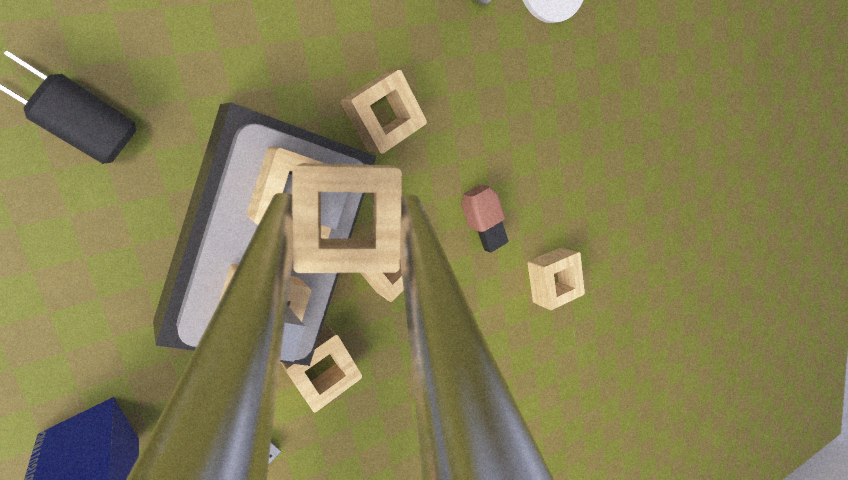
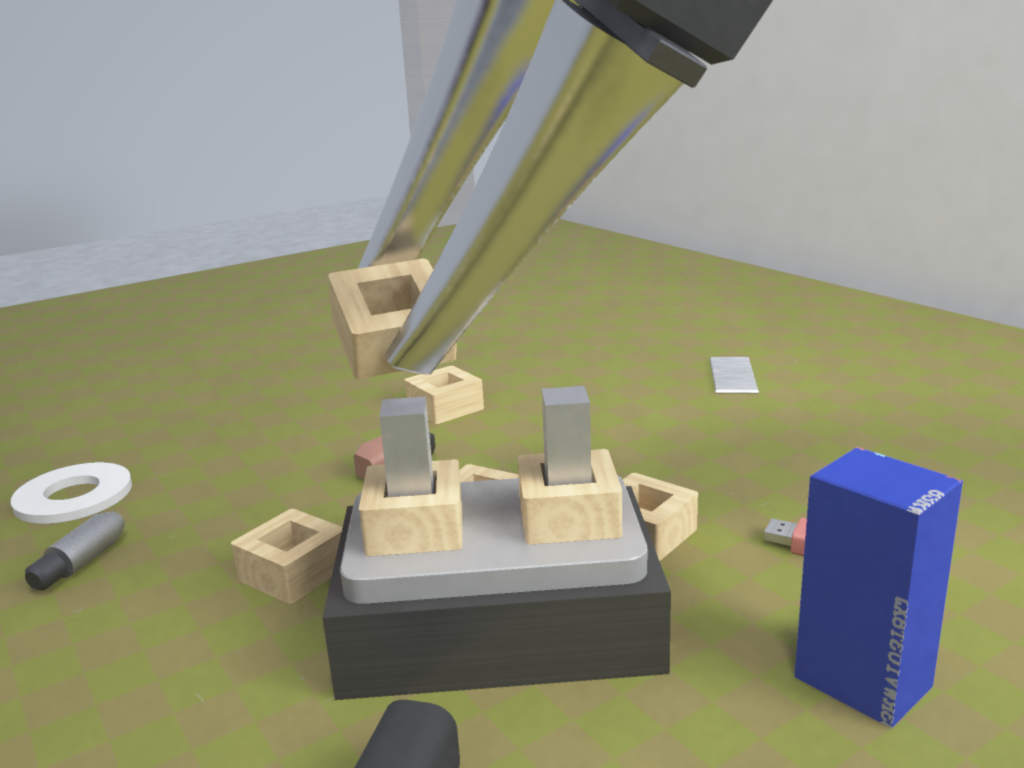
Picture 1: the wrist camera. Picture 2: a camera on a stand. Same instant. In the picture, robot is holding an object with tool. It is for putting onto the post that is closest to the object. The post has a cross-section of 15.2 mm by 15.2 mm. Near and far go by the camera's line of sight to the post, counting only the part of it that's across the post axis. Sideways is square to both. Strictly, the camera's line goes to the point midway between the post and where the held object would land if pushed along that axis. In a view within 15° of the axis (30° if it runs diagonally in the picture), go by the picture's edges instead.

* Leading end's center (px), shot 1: (347, 212)
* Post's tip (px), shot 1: (324, 206)
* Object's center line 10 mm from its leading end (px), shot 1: (347, 216)
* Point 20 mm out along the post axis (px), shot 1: (341, 213)
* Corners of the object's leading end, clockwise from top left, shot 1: (297, 162), (396, 165), (394, 259), (298, 259)
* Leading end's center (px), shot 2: (392, 339)
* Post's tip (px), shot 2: (403, 406)
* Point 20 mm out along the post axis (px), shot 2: (397, 351)
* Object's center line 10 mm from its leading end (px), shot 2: (392, 315)
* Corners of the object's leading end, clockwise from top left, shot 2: (330, 318), (426, 301), (457, 360), (355, 380)
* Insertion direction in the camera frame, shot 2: [0.05, 0.93, 0.37]
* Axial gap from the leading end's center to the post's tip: 24.6 mm
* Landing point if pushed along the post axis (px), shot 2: (399, 406)
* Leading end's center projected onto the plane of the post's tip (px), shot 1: (325, 203)
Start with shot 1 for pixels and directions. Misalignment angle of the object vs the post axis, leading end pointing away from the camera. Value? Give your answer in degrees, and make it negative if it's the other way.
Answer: +19.0
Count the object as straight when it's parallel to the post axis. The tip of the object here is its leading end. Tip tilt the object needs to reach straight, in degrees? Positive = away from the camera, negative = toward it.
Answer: -19.0°
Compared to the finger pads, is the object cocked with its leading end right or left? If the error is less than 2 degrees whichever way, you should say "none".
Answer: none
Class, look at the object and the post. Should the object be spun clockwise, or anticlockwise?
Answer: clockwise
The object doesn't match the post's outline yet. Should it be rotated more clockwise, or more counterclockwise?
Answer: It should be rotated more clockwise.
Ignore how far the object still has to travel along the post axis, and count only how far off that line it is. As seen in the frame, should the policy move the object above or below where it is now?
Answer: Below
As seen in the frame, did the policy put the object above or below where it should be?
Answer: Above
